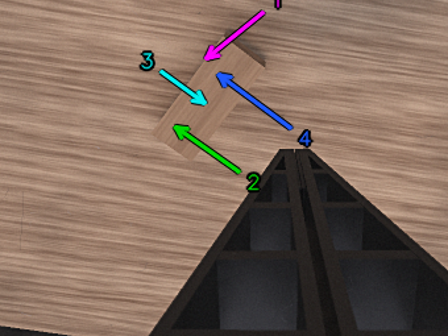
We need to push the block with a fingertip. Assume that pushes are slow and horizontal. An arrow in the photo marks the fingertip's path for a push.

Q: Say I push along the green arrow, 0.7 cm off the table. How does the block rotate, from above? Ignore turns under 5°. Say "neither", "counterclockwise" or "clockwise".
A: clockwise
